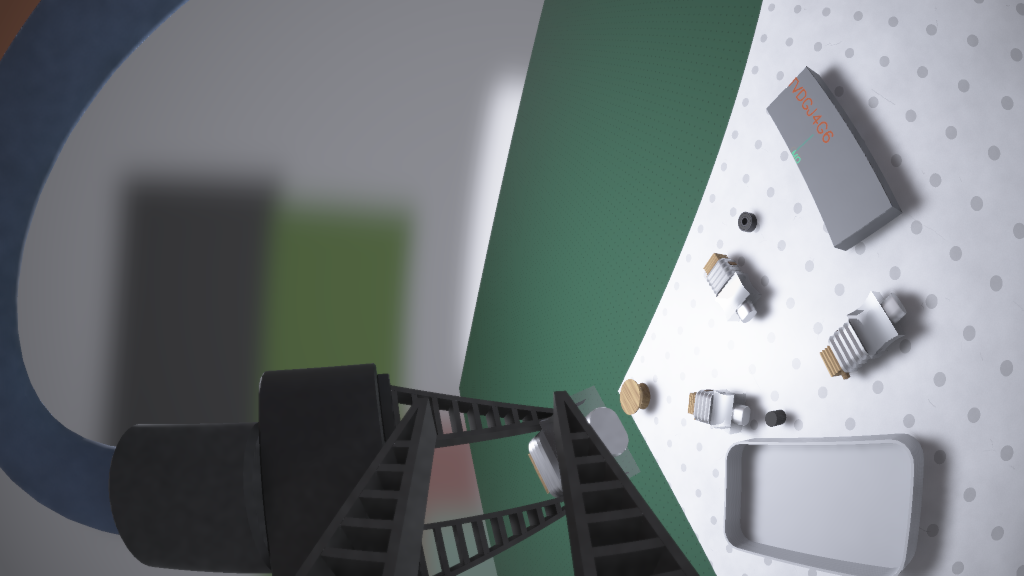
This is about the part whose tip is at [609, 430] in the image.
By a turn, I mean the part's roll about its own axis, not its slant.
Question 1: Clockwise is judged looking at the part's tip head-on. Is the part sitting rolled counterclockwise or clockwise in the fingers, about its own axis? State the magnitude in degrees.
Counterclockwise, 12°
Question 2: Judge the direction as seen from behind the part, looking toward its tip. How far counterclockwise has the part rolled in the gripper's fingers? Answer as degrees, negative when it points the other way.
-12
